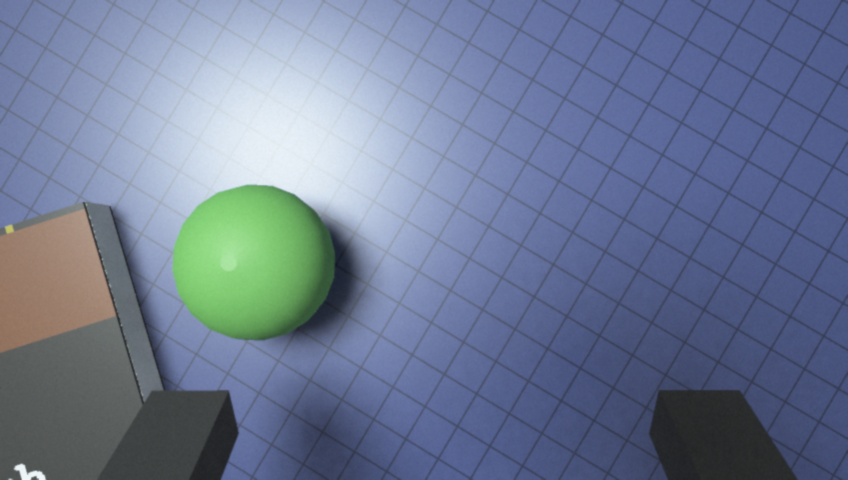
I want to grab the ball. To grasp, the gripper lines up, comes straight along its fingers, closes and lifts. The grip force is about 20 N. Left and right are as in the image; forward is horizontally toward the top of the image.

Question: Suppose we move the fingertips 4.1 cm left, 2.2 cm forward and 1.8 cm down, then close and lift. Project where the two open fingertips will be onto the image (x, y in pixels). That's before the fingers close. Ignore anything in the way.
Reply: [74, 274] and [417, 272]

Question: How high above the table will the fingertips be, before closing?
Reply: 2.1 cm

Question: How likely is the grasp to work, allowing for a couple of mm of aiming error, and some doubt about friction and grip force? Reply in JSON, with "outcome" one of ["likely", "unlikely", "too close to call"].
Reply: {"outcome": "too close to call"}

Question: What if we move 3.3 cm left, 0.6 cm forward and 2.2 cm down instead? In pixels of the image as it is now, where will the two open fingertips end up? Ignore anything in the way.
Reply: [122, 350] and [458, 349]

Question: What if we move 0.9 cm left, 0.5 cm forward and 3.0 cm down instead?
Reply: [242, 351] and [560, 350]

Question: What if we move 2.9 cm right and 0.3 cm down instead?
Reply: [403, 401] and [810, 401]

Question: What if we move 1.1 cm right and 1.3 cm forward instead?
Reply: [299, 333] and [713, 331]
